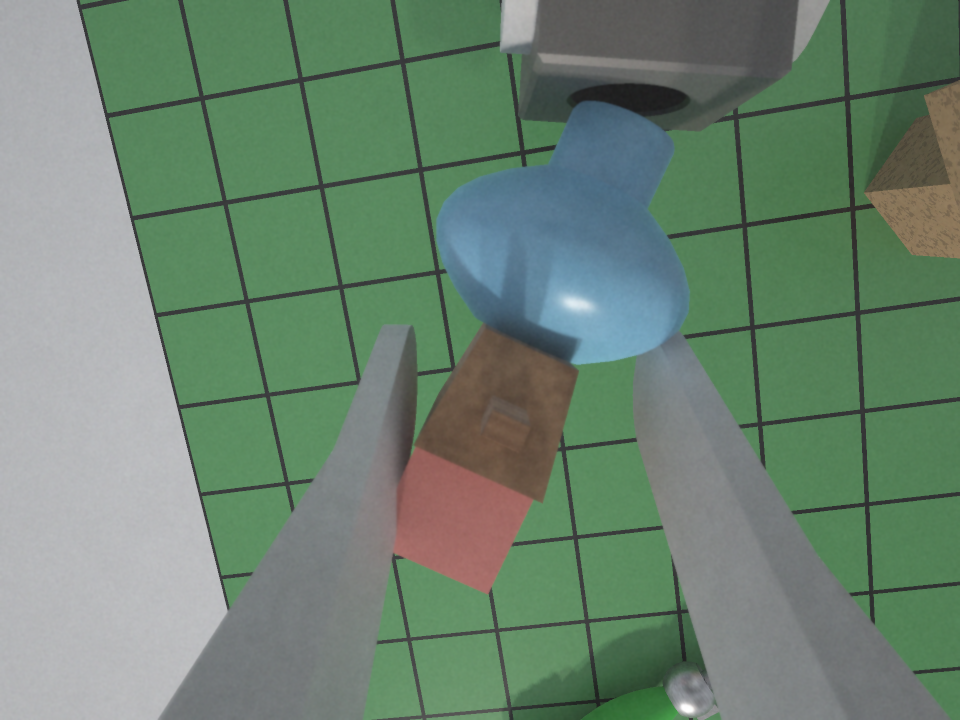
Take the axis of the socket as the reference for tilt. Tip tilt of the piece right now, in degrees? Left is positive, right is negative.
-21°
